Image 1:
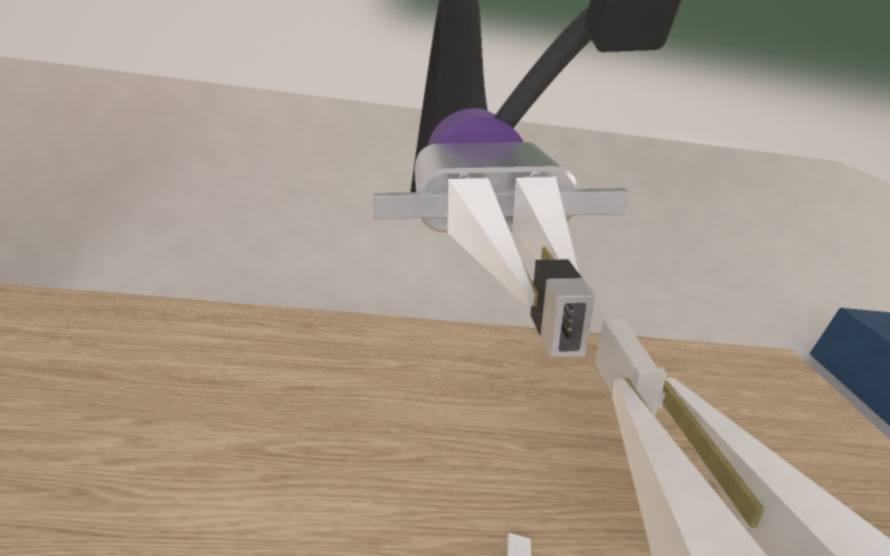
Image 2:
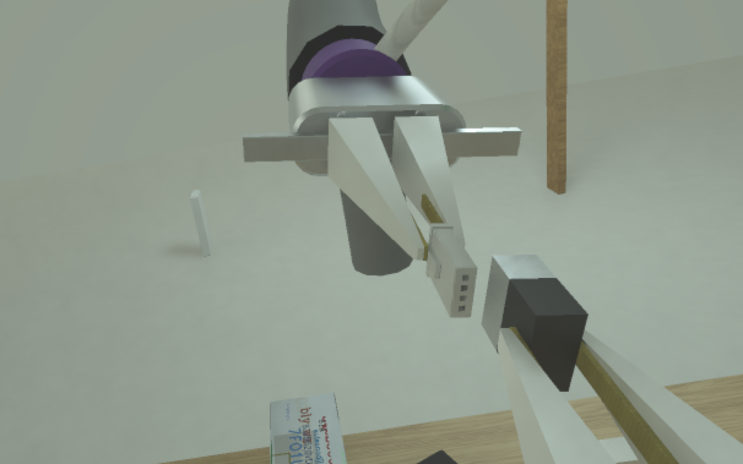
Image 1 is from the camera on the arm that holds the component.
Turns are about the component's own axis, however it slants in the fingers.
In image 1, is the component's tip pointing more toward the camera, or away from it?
away
